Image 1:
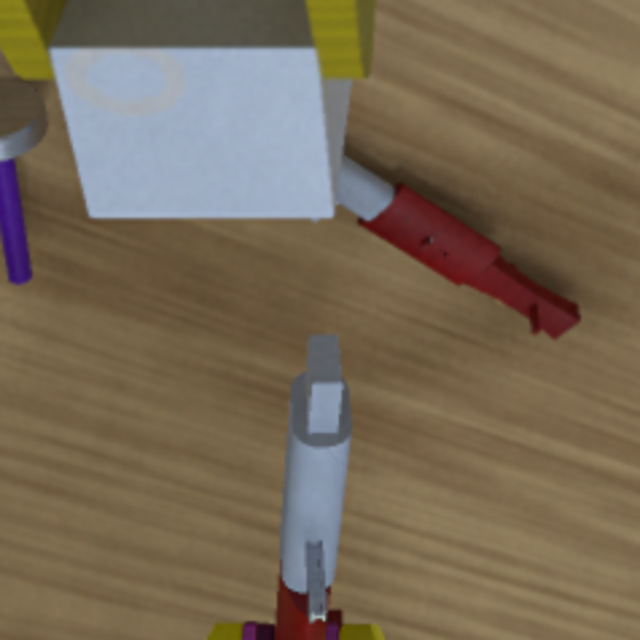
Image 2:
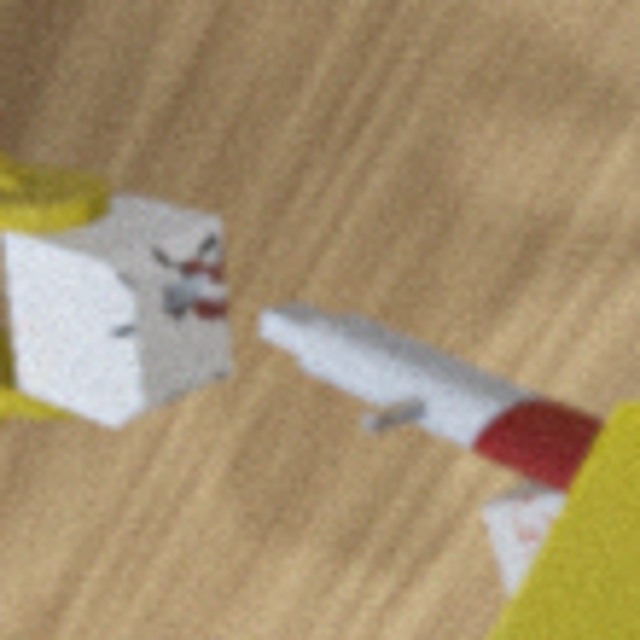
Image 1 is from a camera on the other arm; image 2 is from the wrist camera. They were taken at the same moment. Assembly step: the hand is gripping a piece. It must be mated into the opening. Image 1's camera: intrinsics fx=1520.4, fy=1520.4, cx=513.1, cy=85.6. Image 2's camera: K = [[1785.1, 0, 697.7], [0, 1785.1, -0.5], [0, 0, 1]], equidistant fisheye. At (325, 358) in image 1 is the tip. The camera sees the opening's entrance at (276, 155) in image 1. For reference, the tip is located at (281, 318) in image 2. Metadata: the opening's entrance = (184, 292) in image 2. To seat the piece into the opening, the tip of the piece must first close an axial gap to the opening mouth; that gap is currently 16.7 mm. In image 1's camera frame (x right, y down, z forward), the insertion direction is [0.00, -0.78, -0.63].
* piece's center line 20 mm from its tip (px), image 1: (310, 517)
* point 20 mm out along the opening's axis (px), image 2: (345, 340)
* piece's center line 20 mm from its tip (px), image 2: (465, 403)
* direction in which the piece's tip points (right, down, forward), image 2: [-0.85, -0.24, 0.48]
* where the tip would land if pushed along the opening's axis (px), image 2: (148, 278)
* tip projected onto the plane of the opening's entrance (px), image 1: (306, 196)
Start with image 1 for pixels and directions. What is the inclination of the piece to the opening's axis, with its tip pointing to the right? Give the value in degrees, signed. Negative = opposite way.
8
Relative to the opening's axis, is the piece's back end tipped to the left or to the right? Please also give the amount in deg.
8° left
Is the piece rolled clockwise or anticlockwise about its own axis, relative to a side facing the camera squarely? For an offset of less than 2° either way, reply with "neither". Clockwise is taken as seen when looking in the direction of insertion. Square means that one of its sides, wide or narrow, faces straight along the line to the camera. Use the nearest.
clockwise
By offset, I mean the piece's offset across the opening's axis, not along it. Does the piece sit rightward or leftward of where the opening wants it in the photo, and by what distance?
Rightward, 1.7 mm
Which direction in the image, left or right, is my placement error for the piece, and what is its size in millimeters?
Right, 1.7 mm
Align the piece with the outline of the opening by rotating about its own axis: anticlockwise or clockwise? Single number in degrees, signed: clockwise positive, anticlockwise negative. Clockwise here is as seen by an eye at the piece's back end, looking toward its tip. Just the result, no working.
-9
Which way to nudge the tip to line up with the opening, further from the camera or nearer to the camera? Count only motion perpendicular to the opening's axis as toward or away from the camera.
further
